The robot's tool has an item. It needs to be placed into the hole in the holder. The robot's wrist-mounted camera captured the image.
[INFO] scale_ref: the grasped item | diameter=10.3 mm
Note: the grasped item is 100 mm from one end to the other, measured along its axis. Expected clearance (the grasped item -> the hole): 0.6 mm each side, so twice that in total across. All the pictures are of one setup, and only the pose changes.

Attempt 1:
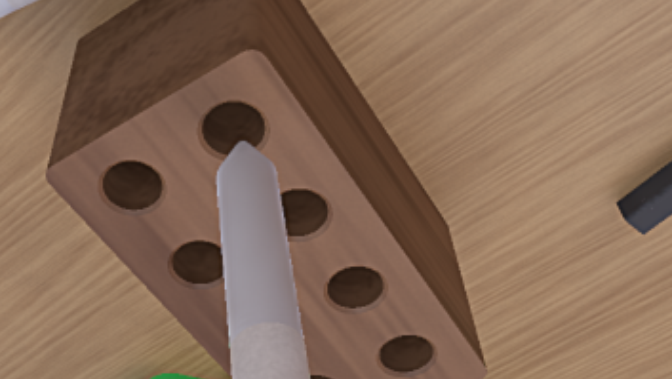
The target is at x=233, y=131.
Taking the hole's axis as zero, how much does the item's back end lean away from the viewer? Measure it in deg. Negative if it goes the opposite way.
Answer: 0
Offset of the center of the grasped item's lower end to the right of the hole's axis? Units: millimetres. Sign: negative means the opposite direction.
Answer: 1.6

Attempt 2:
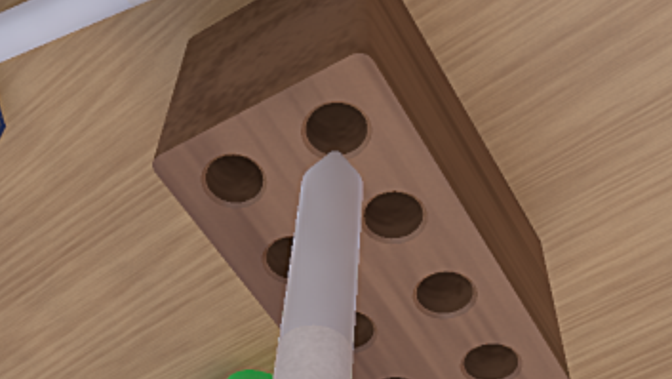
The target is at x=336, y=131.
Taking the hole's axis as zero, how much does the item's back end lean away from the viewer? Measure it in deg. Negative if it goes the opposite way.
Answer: -1

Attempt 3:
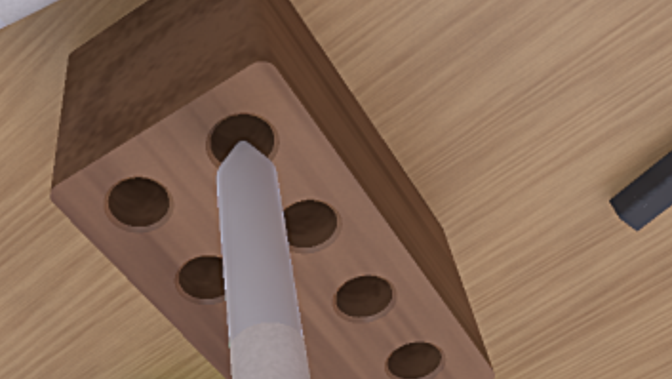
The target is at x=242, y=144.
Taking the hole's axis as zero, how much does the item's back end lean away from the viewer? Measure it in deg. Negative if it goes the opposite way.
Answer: 0
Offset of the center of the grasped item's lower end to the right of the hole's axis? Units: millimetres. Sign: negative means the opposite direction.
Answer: 0.0

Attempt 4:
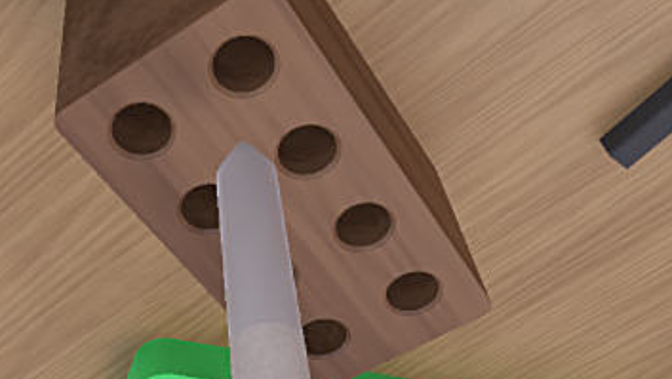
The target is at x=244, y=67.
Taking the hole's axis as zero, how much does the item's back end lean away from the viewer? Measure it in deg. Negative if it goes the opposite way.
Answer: 0
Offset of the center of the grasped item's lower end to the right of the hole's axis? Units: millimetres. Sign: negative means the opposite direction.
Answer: -2.6
